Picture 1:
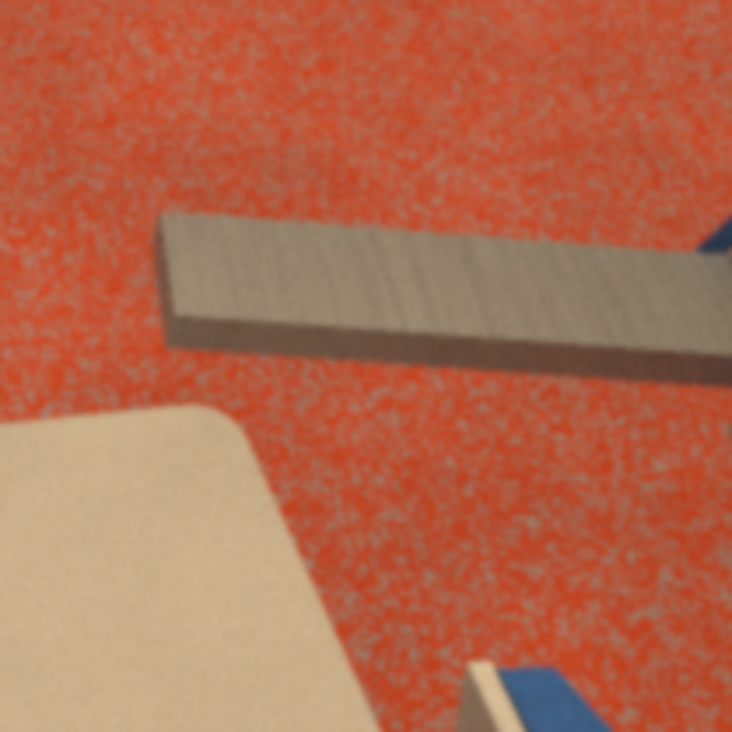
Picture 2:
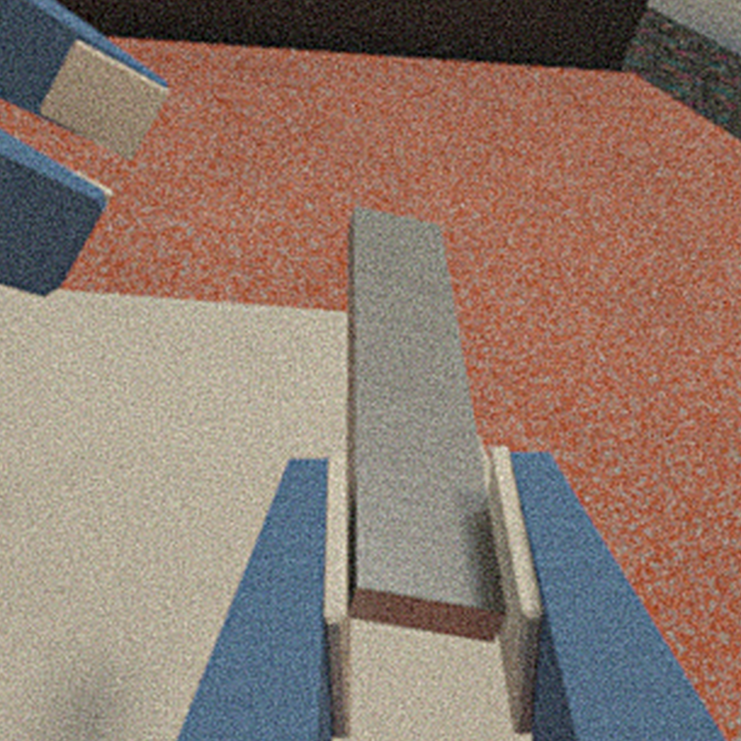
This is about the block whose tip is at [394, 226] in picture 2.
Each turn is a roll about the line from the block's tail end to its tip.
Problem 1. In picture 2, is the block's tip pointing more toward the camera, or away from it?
Away
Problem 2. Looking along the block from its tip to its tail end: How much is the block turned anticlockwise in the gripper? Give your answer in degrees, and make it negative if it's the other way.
16.4
